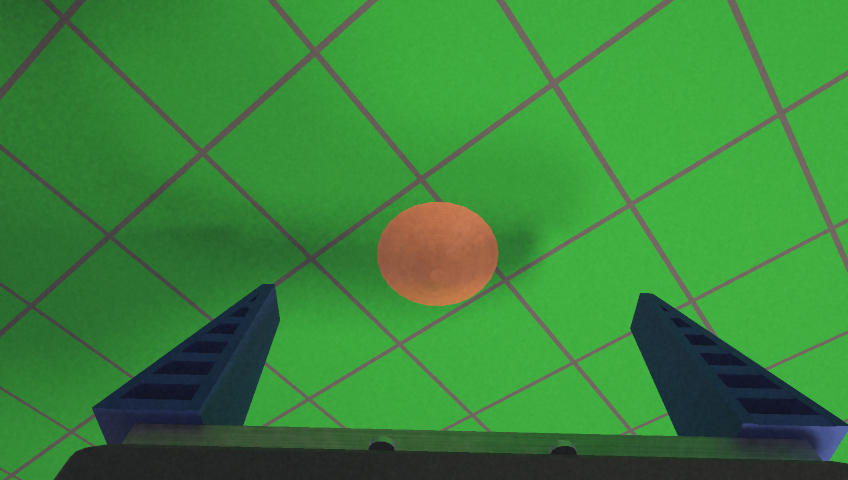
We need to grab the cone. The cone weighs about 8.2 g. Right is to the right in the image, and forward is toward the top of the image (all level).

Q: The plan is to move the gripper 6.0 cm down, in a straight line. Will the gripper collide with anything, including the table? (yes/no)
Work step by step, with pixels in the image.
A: Path of the gripper's tip: (456, 306) to (449, 217)
Height above the table: 5.0 cm to -1.0 cm
After 5.1 cm, a finger hits the table at (591, 216).
Answer: yes
